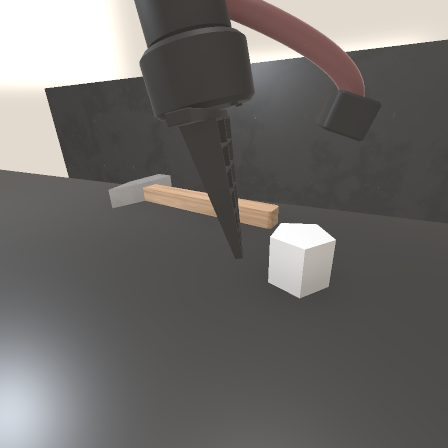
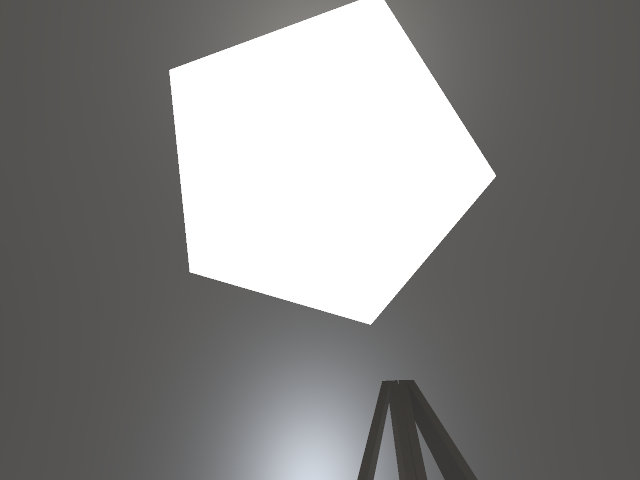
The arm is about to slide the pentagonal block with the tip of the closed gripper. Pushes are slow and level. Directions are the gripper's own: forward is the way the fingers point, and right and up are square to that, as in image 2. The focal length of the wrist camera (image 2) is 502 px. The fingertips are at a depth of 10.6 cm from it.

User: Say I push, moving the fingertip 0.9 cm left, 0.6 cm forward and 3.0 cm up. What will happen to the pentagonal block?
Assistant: It slides along with almost no turn.

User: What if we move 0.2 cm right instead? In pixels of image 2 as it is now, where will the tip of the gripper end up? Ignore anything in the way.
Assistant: [406, 390]

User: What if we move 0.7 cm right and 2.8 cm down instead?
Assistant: [422, 473]

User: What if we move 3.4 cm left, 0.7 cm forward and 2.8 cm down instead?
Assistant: [256, 454]

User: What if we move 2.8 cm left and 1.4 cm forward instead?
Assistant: [271, 349]
